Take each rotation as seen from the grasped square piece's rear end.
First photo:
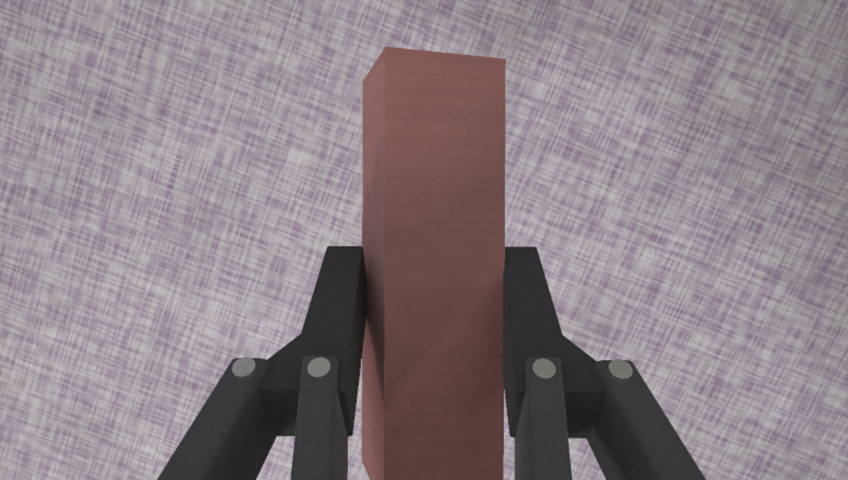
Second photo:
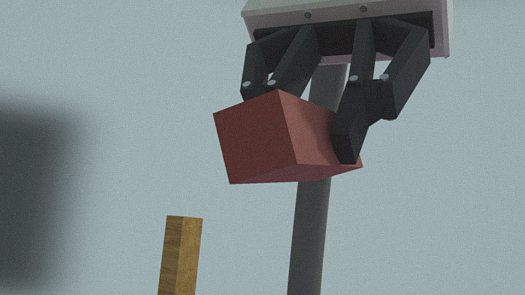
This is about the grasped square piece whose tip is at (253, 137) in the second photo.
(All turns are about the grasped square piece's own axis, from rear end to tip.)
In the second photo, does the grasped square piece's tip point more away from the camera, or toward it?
toward
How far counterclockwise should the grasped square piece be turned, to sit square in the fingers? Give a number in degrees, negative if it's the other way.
17.0
